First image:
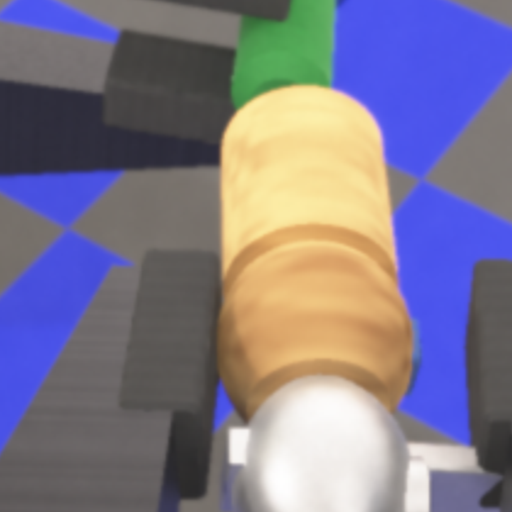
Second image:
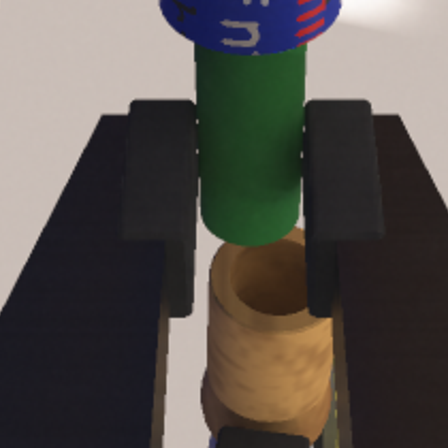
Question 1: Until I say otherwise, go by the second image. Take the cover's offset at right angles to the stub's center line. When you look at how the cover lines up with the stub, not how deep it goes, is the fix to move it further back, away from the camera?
No

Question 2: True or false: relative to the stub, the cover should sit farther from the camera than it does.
False

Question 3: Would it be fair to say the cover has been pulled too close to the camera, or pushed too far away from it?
pushed

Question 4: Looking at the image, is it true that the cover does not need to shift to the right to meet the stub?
Yes

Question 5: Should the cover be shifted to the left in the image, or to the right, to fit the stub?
It should be shifted to the left.

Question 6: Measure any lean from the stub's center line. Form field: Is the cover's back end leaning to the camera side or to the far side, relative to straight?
The back end leans 5° to the far side.

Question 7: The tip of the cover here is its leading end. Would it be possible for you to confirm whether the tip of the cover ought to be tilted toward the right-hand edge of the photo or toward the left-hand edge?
It ought to be tilted toward the left-hand edge.

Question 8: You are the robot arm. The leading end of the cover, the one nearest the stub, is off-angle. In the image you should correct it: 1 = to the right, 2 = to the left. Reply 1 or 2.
2
